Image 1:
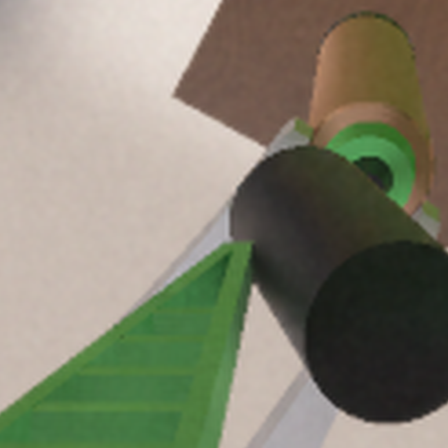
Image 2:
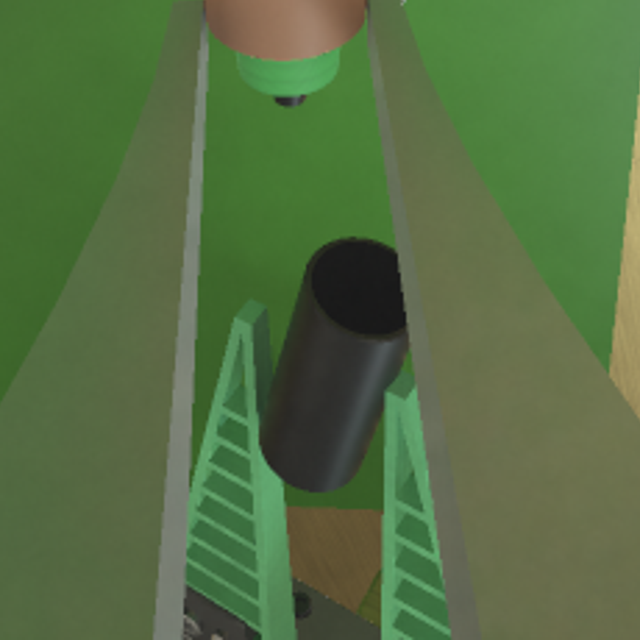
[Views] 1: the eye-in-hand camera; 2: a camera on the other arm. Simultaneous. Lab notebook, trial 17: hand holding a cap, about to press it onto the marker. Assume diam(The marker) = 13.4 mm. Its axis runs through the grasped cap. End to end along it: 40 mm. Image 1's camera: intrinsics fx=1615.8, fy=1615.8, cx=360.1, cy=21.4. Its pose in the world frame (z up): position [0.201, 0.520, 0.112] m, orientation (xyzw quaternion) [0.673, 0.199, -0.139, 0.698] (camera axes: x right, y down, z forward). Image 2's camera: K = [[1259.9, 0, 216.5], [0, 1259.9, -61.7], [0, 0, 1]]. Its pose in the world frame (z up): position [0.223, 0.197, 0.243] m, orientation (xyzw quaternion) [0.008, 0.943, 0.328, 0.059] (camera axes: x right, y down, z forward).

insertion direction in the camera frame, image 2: [-0.07, -0.85, -0.53]
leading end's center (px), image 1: [302, 218]
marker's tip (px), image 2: [289, 96]

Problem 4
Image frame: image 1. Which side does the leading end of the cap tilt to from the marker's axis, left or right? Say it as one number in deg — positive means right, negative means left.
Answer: -13.9
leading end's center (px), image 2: [365, 287]
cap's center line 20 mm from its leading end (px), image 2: [336, 367]
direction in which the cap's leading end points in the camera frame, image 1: [-0.24, -0.13, 0.96]
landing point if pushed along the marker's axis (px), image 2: [363, 95]

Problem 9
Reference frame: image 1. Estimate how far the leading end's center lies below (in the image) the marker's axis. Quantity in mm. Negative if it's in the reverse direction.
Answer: -4.6

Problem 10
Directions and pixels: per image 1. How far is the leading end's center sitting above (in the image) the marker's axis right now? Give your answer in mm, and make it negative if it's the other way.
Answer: 4.6
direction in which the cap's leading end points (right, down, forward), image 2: [0.13, -0.76, -0.63]
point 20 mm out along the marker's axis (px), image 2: [295, 216]
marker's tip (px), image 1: [369, 188]
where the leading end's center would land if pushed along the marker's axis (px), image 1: [311, 154]

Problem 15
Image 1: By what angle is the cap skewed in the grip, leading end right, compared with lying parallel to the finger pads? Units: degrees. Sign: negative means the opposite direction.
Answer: -13.9
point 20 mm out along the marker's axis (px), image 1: [370, 227]
